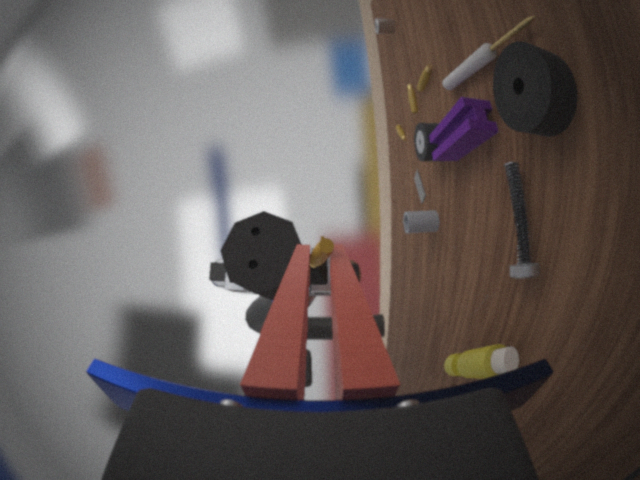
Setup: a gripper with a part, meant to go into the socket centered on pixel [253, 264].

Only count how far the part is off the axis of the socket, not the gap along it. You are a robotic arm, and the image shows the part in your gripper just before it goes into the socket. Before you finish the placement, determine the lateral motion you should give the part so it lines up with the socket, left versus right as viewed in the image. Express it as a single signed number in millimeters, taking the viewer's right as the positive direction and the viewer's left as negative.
-33.8 mm
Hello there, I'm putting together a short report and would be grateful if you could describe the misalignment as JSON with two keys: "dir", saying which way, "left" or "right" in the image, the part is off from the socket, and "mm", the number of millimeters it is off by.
{"dir": "right", "mm": 33.8}
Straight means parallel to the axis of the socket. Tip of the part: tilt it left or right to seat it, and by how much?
Right by 11°
